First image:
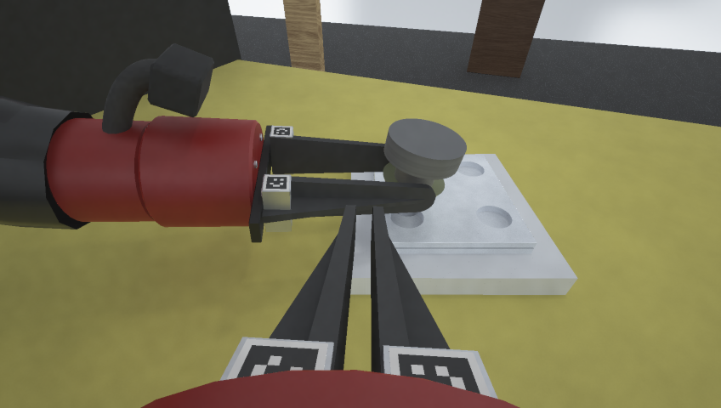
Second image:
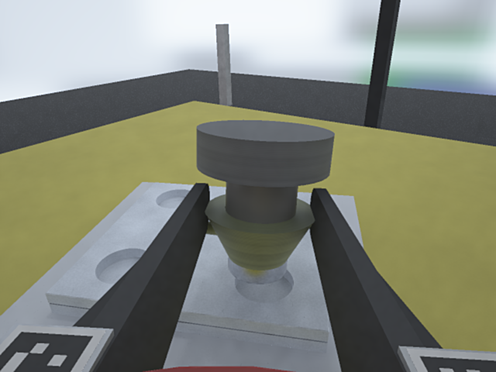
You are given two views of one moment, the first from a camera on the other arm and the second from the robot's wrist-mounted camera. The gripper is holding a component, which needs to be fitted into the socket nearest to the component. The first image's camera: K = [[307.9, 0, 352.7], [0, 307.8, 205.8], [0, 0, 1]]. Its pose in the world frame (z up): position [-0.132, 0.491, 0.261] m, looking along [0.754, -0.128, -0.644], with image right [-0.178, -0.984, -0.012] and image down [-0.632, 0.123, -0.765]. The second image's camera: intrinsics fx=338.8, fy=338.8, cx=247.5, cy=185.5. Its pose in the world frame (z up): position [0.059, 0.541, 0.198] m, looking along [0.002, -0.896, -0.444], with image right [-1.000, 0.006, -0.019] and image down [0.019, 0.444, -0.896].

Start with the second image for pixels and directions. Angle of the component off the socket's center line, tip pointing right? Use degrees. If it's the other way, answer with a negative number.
-3
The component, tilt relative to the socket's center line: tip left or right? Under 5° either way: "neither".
neither
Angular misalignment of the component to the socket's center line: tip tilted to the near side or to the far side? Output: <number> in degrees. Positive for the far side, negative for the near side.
-8
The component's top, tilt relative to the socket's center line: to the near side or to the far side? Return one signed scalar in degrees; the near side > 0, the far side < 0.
-8
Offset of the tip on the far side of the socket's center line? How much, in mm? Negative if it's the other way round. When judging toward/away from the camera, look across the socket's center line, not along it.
-2.5
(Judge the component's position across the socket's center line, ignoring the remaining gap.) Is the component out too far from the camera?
No
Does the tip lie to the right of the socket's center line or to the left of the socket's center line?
left
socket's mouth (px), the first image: (406, 216)
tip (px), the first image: (404, 205)
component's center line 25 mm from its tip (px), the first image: (412, 182)
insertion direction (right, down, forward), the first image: [0.01, 0.76, 0.64]
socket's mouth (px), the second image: (264, 280)
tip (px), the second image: (257, 268)
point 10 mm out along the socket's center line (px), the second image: (264, 264)
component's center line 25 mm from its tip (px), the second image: (259, 219)
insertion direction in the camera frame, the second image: [0.02, 0.90, 0.44]
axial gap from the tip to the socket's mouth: 10.0 mm
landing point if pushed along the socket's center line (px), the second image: (257, 284)
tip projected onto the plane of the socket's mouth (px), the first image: (403, 214)
